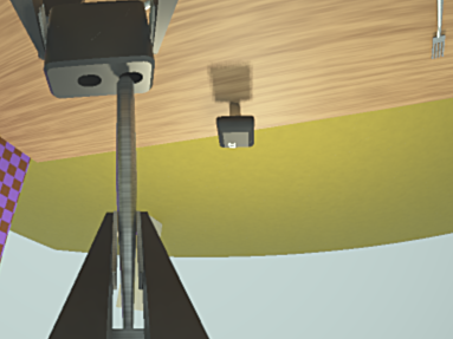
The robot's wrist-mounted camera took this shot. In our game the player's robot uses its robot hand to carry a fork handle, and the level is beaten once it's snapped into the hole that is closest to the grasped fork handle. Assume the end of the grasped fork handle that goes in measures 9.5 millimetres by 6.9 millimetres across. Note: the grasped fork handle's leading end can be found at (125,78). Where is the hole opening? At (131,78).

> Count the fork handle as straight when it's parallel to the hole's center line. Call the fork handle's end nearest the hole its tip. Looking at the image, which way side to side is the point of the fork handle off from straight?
Right

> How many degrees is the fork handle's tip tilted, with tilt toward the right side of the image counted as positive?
3°

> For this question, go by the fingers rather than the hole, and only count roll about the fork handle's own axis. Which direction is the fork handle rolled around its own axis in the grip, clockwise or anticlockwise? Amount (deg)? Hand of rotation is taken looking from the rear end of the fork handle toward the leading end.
Anticlockwise, 3 degrees

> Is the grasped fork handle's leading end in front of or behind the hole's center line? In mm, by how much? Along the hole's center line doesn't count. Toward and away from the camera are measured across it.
In front, 0.5 mm

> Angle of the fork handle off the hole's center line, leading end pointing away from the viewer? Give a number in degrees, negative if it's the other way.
5

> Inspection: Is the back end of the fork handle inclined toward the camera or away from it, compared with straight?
The back end is inclined 5° toward the camera.

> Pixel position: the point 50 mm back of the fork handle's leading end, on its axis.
(126,158)

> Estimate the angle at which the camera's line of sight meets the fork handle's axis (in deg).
47 degrees

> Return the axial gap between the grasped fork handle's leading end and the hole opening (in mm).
0.4 mm

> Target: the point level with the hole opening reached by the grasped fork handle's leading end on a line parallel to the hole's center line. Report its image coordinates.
(125,78)

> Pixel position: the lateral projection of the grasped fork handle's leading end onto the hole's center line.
(131,78)
